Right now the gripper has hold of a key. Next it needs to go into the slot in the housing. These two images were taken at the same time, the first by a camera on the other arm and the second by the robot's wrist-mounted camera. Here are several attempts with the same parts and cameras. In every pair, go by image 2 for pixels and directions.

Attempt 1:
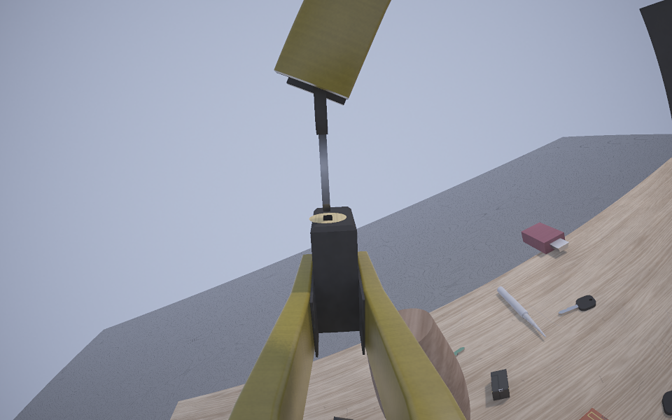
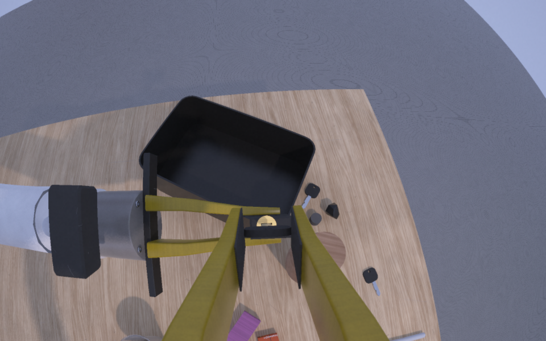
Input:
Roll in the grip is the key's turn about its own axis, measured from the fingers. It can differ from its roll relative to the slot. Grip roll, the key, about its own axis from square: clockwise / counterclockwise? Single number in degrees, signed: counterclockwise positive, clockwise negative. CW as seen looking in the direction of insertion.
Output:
0
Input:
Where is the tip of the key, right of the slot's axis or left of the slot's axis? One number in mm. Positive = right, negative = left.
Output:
0.1
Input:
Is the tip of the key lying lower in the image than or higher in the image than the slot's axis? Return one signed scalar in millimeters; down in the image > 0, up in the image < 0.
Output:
-0.2
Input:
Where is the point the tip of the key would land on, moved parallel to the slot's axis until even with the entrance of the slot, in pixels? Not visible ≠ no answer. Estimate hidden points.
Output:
(266, 225)
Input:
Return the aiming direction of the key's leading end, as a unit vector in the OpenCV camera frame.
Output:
[-0.03, 0.13, 0.99]

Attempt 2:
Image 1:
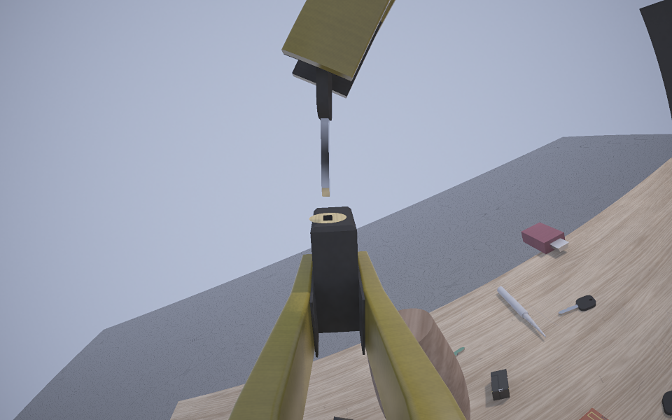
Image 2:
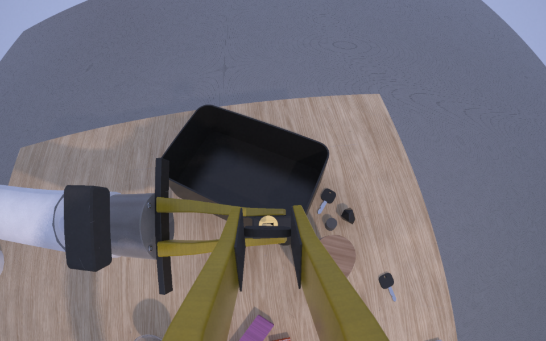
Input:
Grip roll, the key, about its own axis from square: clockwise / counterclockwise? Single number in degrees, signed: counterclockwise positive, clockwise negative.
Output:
-4
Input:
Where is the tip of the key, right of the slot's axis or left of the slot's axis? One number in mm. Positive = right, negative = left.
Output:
0.0
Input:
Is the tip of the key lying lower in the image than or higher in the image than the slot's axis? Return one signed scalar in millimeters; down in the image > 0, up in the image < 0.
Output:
-0.1
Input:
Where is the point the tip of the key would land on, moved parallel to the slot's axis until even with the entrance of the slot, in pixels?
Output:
(268, 225)
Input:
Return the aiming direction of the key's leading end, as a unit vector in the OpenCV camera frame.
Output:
[-0.02, 0.13, 0.99]

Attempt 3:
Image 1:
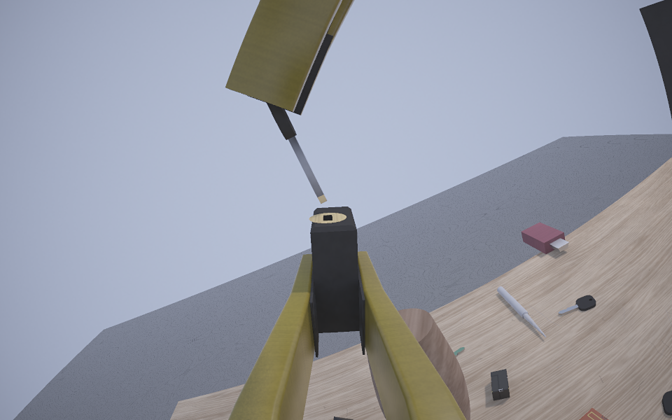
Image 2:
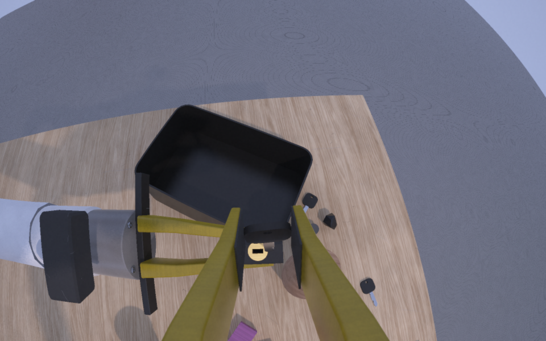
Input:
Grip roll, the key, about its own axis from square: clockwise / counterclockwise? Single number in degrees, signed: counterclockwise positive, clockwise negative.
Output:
4
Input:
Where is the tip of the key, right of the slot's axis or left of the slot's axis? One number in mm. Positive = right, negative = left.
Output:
7.5
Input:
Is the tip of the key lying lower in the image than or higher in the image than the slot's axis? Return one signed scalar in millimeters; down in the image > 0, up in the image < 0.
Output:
-1.4
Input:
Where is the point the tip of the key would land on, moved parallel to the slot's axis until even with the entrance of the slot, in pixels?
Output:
(269, 249)
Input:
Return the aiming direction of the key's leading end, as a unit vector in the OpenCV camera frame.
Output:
[0.02, 0.50, 0.87]

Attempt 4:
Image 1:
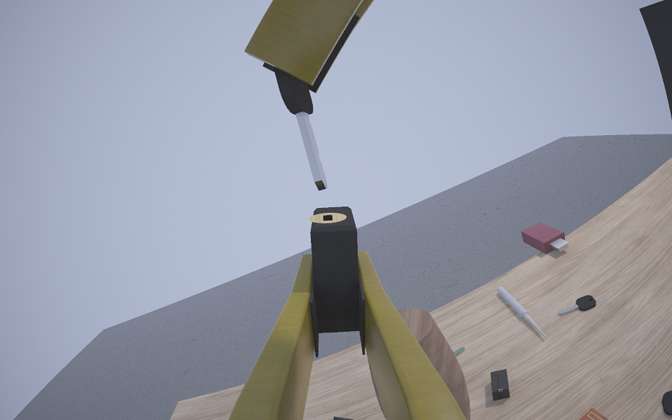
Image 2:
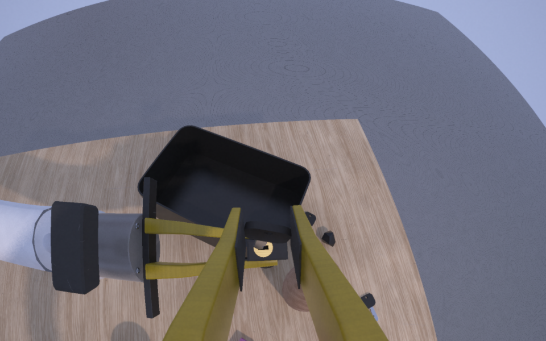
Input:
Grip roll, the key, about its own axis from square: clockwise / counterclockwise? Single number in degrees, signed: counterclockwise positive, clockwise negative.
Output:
-11
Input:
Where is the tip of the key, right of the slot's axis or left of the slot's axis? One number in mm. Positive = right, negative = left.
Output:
-3.0
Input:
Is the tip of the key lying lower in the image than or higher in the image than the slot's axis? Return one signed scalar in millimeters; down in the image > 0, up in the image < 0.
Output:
-0.7
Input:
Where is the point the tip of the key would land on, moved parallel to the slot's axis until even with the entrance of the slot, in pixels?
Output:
(258, 246)
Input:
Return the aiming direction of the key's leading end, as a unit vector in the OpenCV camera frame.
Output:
[-0.17, 0.46, 0.87]
